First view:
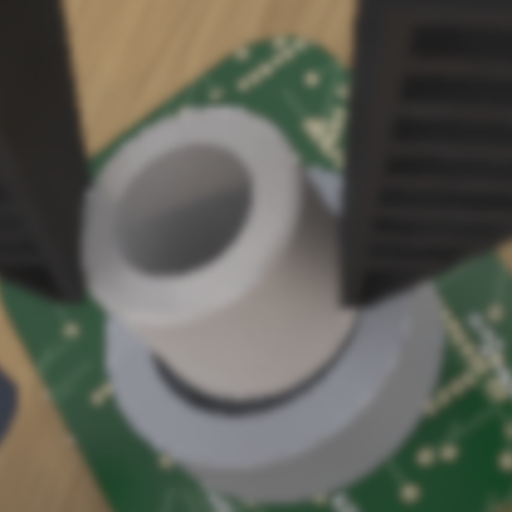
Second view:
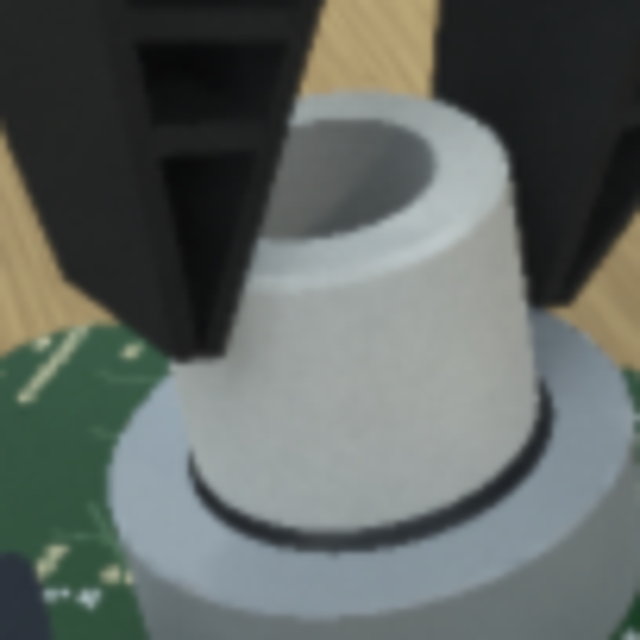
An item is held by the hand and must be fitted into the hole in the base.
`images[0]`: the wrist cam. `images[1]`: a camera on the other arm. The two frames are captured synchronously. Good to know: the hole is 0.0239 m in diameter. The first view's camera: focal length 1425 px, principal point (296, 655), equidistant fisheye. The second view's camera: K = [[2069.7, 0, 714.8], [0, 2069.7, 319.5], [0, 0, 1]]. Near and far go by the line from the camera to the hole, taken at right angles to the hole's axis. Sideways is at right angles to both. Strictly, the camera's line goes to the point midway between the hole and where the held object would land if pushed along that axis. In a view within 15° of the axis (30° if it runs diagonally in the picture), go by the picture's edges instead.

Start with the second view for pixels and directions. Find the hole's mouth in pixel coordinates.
(372, 431)
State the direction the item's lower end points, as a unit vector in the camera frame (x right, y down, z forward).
[0.06, 0.82, 0.57]
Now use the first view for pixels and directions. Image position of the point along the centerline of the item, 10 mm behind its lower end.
(219, 250)
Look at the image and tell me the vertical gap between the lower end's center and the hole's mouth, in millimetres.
0.1 mm
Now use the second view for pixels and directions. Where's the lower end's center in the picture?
(366, 416)
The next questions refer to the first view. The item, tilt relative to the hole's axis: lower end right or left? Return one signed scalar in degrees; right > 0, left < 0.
0
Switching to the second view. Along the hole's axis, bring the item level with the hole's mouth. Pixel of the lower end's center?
(367, 418)
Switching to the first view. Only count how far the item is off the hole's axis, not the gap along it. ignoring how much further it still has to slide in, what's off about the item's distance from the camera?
it's too far
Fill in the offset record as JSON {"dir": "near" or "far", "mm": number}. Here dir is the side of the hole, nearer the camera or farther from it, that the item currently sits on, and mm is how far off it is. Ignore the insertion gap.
{"dir": "far", "mm": 0.7}
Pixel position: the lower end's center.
(257, 295)
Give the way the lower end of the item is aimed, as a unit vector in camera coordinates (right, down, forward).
[0.35, 0.21, 0.91]
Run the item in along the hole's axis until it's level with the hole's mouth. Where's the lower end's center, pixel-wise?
(258, 295)
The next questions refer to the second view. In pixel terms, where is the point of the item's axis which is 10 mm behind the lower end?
(342, 291)
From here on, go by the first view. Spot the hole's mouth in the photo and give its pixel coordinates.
(252, 309)
